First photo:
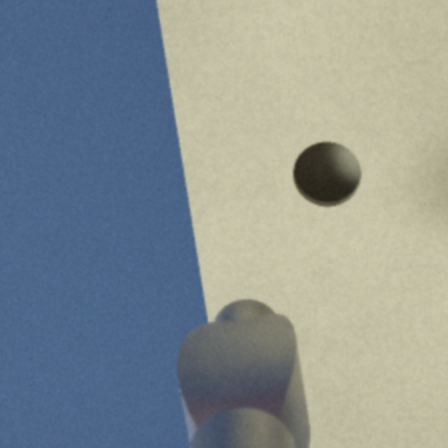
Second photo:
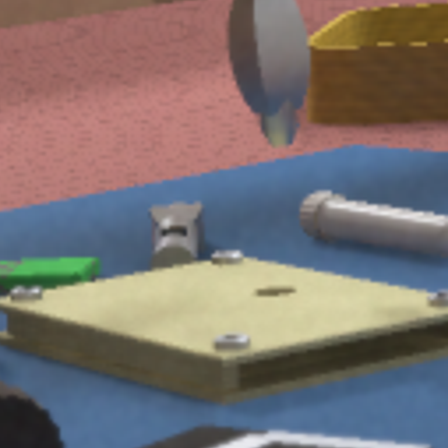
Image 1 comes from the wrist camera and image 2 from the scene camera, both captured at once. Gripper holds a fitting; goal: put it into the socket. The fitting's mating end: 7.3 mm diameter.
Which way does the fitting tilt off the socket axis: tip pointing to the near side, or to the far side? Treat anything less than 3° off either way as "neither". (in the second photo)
neither
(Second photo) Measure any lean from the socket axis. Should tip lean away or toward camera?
toward
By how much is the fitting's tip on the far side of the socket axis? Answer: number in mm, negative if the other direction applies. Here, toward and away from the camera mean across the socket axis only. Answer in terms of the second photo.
10.0
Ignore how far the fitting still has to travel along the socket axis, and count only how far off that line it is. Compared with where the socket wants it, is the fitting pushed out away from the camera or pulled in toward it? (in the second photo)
Pushed out
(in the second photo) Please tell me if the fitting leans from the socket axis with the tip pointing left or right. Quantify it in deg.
4° right
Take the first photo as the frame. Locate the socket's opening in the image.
(327, 174)
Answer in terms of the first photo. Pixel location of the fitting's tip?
(247, 317)
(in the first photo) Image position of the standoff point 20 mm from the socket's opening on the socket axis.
(319, 234)
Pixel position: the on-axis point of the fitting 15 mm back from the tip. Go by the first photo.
(245, 381)
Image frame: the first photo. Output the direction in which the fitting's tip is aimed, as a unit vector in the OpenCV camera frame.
[-0.03, -0.40, 0.92]
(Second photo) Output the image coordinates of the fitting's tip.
(282, 145)
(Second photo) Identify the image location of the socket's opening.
(274, 291)
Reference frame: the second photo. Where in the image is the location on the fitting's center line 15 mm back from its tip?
(271, 65)
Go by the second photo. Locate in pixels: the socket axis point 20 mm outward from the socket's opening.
(266, 184)
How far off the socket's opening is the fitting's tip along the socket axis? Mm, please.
25.7 mm
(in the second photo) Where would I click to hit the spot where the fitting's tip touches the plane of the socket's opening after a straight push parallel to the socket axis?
(291, 280)
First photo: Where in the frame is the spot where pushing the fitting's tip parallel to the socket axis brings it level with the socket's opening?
(266, 231)
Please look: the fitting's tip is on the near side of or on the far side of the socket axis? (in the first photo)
far side
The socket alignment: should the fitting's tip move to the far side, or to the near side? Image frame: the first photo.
near side
